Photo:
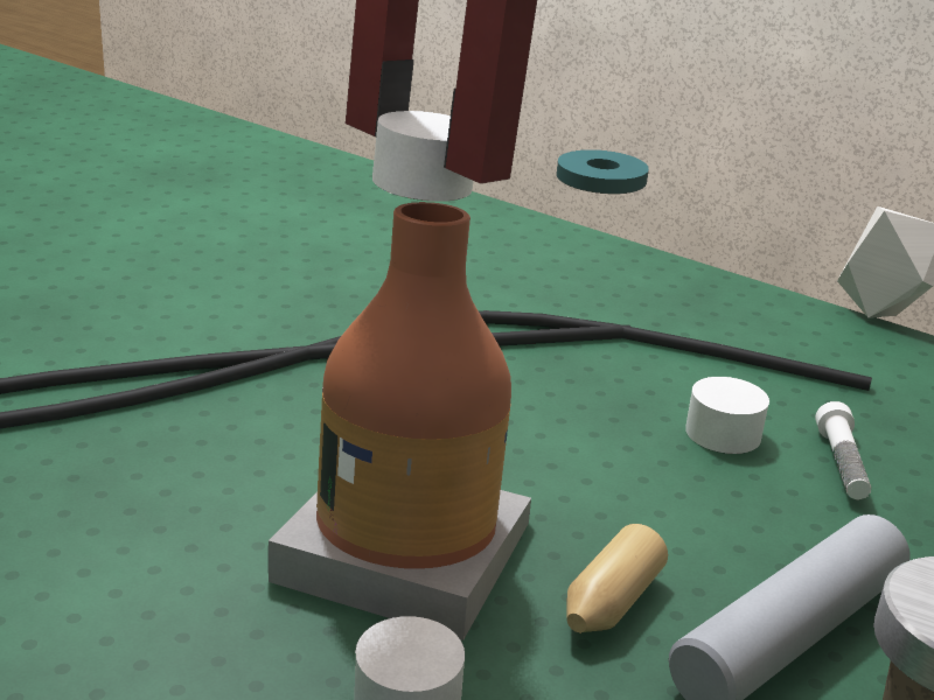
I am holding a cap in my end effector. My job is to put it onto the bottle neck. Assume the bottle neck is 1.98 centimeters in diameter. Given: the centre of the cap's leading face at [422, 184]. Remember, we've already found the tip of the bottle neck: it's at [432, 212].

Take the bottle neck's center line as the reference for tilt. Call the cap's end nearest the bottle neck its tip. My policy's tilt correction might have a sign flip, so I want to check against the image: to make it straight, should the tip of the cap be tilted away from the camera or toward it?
The tip should be tilted toward the camera.

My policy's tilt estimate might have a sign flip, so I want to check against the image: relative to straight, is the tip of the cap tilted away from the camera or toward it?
The tip is tilted away from the camera.

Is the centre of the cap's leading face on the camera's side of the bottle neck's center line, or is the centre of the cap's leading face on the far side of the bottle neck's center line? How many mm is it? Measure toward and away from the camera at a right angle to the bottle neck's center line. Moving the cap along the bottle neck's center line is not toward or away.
6 mm to the far side

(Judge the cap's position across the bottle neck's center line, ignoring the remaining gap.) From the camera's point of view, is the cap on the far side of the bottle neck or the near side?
The far side

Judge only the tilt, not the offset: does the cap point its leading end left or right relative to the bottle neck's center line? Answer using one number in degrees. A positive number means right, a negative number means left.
-2
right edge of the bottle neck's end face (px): [470, 215]
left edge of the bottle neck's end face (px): [393, 209]
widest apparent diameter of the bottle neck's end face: 77 px
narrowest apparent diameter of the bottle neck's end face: 22 px
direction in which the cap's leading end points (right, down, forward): [-0.13, 0.90, 0.43]
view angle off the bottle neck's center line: 74 deg
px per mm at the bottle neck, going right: 3.9
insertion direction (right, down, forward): [-0.09, 0.92, 0.39]
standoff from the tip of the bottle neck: 5 mm
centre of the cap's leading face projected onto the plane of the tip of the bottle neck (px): [420, 205]
